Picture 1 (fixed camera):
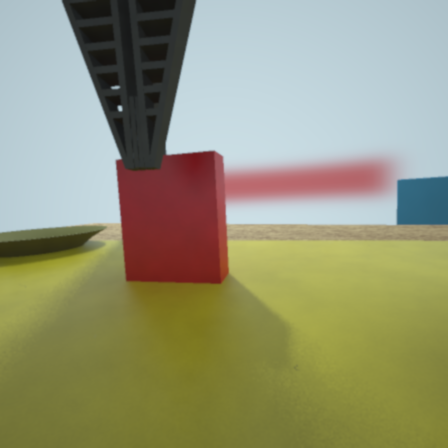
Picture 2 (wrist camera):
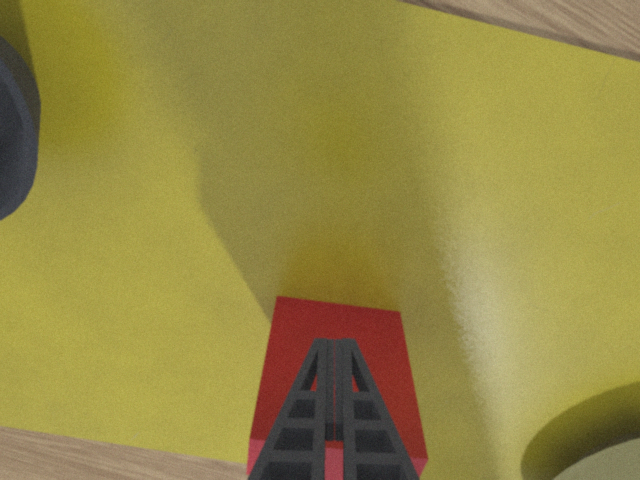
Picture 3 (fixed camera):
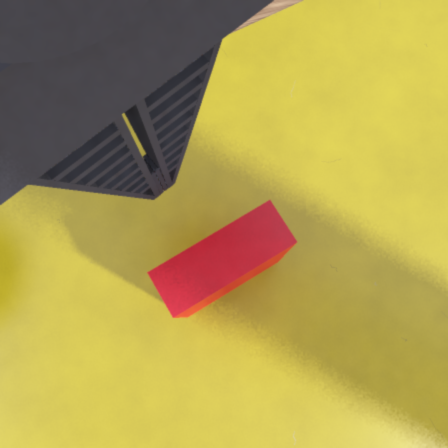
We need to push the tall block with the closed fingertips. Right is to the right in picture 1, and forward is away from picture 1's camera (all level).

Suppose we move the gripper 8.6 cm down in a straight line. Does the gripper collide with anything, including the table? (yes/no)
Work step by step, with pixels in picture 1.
Path of the gripper's tip: [143, 169] to [156, 340]
Height above the table: 6.9 cm to -1.7 cm
After 7.0 cm, a finger hits the table at [155, 305].
Answer: yes
